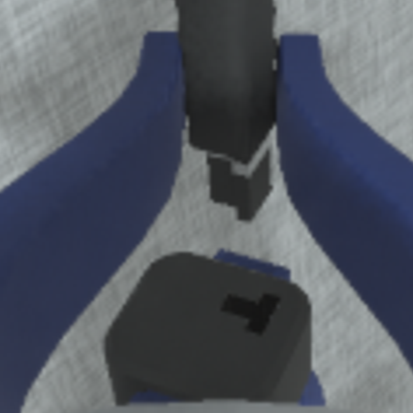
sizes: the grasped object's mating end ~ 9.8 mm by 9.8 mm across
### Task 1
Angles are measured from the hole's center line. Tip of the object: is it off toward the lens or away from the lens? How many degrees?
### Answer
Toward the lens, 3°
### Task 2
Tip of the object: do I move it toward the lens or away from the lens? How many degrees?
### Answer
Away from the lens, 3°
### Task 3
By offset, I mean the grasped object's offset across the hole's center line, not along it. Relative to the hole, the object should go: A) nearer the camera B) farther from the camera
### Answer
A
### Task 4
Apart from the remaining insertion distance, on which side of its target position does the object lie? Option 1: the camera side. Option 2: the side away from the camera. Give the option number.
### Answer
2
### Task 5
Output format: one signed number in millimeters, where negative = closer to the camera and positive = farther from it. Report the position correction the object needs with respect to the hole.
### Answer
-1.5
